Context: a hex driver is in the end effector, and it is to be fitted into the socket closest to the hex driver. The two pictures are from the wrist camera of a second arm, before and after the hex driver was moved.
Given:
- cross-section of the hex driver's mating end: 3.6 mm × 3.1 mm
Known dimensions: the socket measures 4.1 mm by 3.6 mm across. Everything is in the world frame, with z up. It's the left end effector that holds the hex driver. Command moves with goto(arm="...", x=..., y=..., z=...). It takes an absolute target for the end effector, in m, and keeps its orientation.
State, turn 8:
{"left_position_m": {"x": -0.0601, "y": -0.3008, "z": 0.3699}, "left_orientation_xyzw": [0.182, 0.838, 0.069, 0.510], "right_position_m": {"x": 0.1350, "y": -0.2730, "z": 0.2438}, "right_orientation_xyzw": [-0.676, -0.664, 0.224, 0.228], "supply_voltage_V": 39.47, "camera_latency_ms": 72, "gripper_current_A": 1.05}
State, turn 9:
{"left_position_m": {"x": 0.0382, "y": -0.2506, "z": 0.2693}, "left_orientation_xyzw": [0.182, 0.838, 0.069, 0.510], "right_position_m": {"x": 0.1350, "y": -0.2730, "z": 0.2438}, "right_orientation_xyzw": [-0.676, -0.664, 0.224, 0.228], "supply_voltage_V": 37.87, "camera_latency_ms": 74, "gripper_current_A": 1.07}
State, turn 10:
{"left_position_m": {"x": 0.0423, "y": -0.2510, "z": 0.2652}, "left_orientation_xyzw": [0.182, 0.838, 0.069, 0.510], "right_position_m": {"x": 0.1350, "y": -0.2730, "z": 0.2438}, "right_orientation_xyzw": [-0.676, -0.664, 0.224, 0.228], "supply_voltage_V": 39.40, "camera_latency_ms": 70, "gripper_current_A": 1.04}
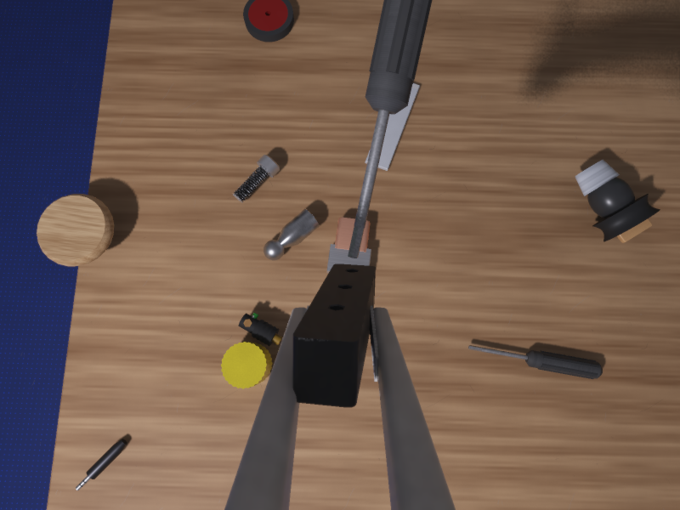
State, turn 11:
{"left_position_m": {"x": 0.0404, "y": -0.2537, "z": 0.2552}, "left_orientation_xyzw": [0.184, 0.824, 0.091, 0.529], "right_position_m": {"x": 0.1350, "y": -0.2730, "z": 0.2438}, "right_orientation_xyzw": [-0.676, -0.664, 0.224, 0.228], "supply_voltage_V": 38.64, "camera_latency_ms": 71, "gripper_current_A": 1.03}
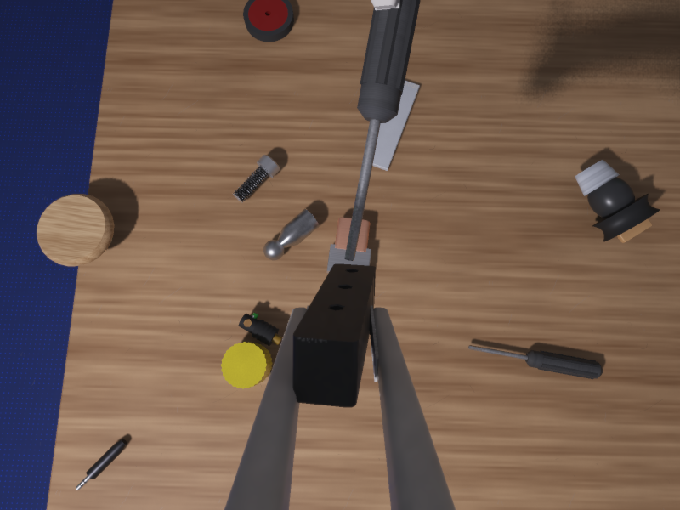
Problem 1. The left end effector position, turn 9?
{"x": 0.0382, "y": -0.2506, "z": 0.2693}
